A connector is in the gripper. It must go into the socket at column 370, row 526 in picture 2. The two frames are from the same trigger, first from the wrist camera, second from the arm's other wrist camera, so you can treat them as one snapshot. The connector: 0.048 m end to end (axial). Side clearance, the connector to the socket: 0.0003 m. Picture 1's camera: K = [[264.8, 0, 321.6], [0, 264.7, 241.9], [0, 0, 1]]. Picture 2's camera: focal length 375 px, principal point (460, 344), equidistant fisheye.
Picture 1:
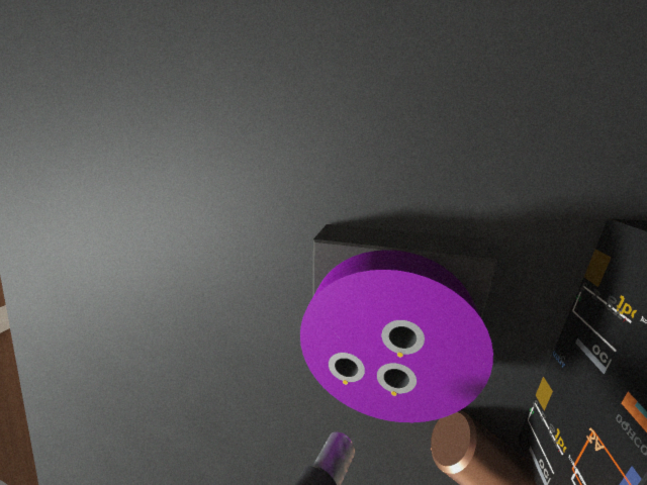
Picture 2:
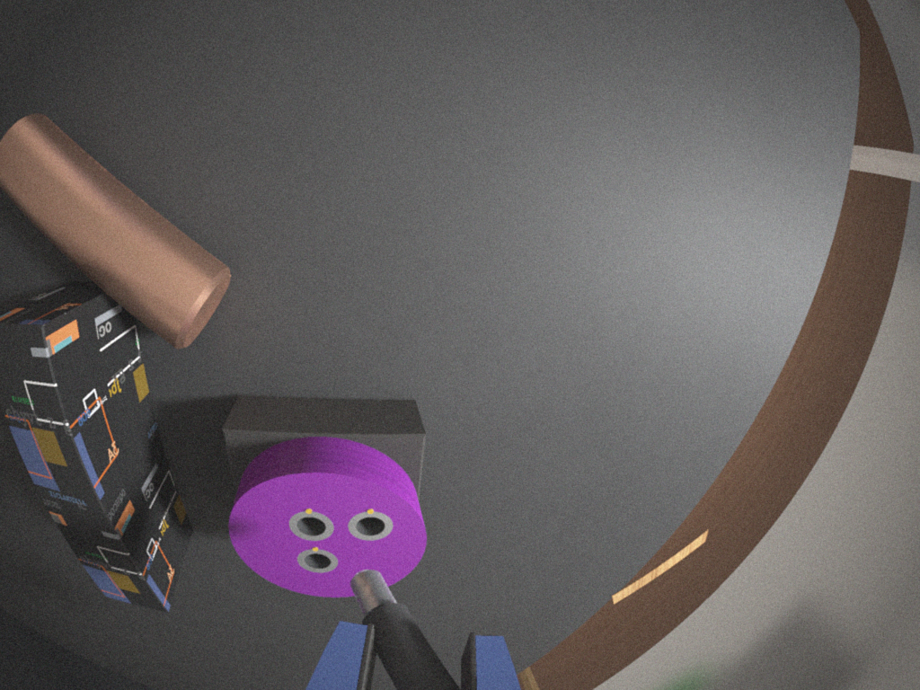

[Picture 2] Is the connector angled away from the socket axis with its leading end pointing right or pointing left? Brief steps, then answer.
Leading end at (363, 576)
30 mm back along its center line: (414, 667)
If it were straight, that would be at (377, 676)
The difference has a component of 38.3 px right
At about 4.42 px/mm, that's 38.3 / 4.42 = 8.7 mm
Its rear end leans asin(8.7 / 30) = 17° that way, so its leading end points left
Final answer: left
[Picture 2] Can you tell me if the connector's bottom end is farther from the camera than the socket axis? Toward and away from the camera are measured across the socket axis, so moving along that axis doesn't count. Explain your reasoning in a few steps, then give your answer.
Picture 2: leading end at (363, 576), socket at (370, 526)
Picture 1: leading end at (344, 440), socket at (346, 367)
Let g be the gap along the axis, d the offset away from picture 2's camera, and s the offset to the right in picture 2
s ≈ -3.6 mm
In picture 2 it looks 14.1 mm out along the axis: 0.75 g + 0.66 d + 0.01 s = 14.1
In picture 1 it looks 21.2 mm out along the axis: 0.72 g - 0.69 d + 0.11 s = 21.2
Solving: g = 24.2 mm, d = -6.1 mm
Final answer: no
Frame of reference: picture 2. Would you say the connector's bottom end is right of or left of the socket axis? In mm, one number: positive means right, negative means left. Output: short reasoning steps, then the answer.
Leading end at (363, 576), socket at (370, 526)
Gap along the axis ≈ 24.3 mm
Pushed straight in, it lands at (358, 514)
Its miss has a component of 11.0 px left
Scale that way ≈ 3.07 px/mm
Offset = 11.0 / 3.07 = 3.6 mm
Final answer: -3.6
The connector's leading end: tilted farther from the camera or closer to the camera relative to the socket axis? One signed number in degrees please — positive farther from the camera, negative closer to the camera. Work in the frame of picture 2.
0
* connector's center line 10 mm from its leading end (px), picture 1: (328, 470)
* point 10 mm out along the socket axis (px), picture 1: (341, 388)
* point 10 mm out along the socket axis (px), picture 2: (373, 549)
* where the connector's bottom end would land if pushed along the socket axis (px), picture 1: (354, 380)
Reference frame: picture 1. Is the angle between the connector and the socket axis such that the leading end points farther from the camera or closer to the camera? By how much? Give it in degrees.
closer, 2 degrees
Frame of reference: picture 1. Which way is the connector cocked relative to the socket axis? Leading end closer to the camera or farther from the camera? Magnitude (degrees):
closer, 2 degrees
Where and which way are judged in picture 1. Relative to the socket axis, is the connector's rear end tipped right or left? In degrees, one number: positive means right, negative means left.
-17
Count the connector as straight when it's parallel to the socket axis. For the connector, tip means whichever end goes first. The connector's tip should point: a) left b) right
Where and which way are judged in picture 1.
a
